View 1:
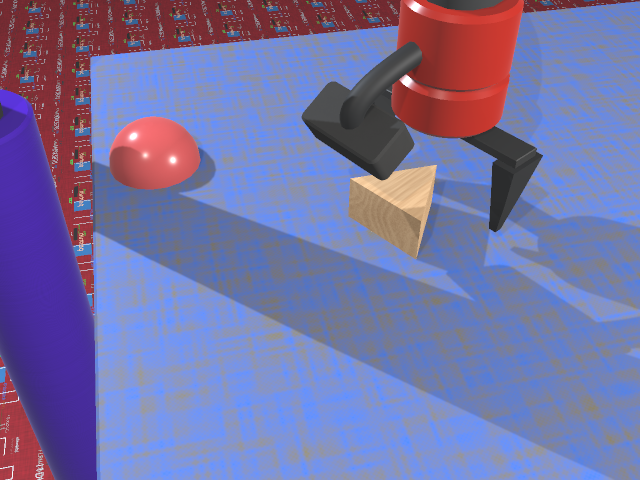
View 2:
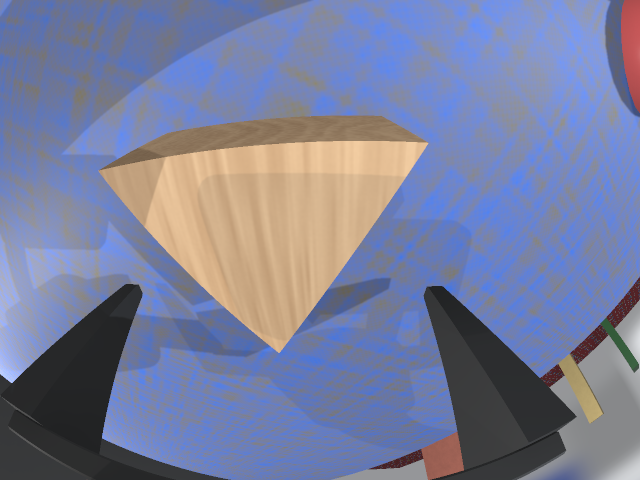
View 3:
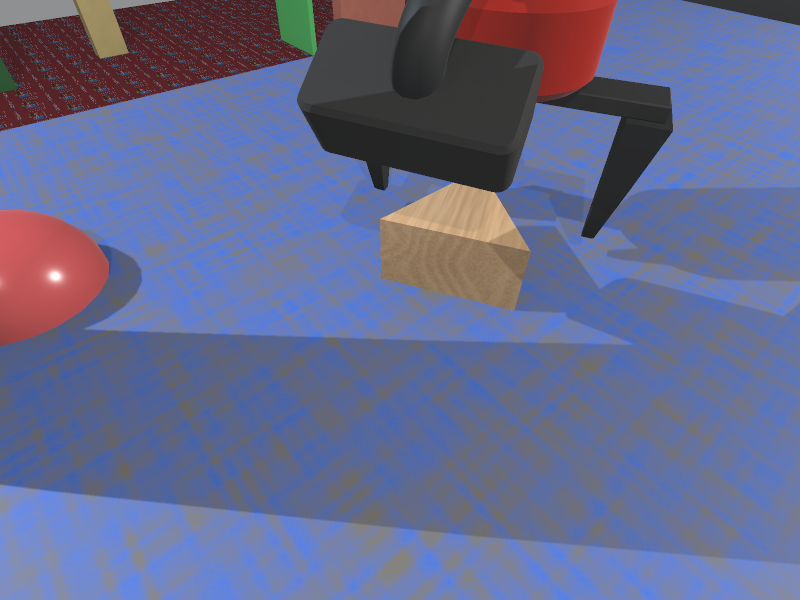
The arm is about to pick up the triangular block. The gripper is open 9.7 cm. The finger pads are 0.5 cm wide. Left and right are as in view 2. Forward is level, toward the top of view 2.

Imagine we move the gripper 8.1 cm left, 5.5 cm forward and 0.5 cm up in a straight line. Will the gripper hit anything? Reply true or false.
true
